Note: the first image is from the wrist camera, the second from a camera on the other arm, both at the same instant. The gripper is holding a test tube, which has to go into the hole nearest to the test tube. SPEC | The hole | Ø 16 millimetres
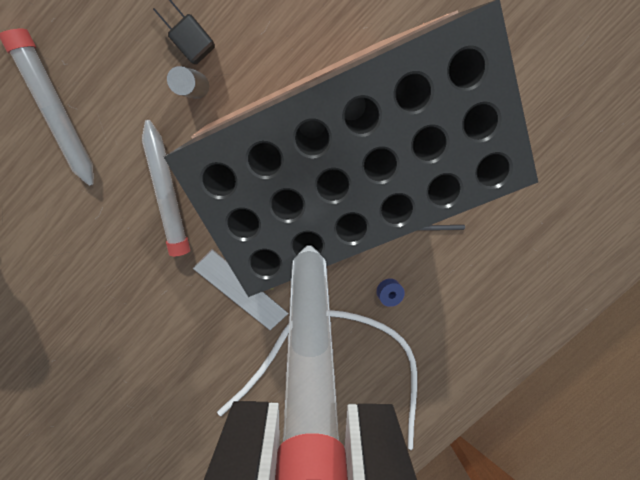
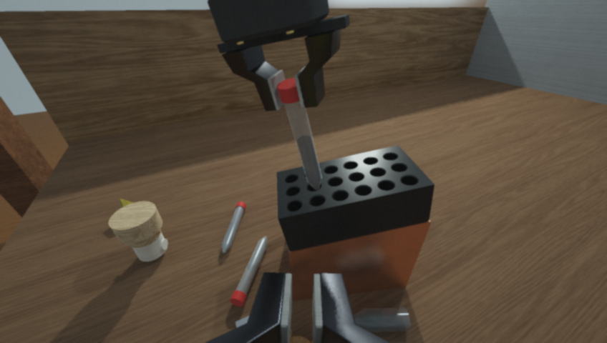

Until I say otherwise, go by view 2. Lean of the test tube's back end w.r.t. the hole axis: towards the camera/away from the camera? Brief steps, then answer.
If it were straight, the test tube would be seen about 51° from end-on
It's seen about 45° from end-on
Its back end leans 51 - 45 = 6° towards the camera, so its tip points away from the camera
=> Towards
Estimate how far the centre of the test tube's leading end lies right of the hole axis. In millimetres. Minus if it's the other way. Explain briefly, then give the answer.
Tip at [317, 188], hole at [317, 200]
Gap along the axis ≈ 12.3 mm
Pushed straight in, it lands at [318, 197]
Its miss has a component of 2.3 px right
Scale that way ≈ 0.95 px/mm
Offset = 2.3 / 0.95 = 2.4 mm
=> 2.4
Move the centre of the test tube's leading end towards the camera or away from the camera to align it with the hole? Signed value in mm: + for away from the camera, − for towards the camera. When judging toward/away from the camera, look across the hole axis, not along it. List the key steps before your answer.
View 2: tip at [317, 188], hole at [317, 200]
View 1: tip at [309, 249], hole at [307, 246]
Let g be the gap along the axis, d the offset away from view 2's camera, and s the offset to the right in view 2
s ≈ 2.4 mm
In view 2 it looks 11.7 mm out along the axis: 0.75 g + 0.66 d = 11.7
In view 1 it looks 1.1 mm out along the axis: 0.42 g - 0.83 d - 0.37 s = 1.1
Solving: g = 12.3 mm, d = 3.8 mm
=> -3.8
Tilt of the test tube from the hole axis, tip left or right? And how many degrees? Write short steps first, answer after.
Tip at [317, 188]
50 mm back along its center line: [306, 150]
If it were straight, that would be at [308, 146]
The difference has a component of 2.2 px left
At about 1.11 px/mm, that's 2.2 / 1.11 = 2.0 mm
Its back end leans asin(2.0 / 50) = 2° that way, so its tip points right
=> 2 degrees right
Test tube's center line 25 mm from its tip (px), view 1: [309, 280]
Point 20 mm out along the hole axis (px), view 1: [307, 264]
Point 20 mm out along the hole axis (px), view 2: [313, 185]
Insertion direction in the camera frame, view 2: [0.18, 0.80, 0.57]
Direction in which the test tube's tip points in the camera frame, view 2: [0.21, 0.72, 0.66]
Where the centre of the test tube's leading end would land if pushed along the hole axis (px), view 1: [309, 238]
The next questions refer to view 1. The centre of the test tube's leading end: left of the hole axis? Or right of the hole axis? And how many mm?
0.7 mm right
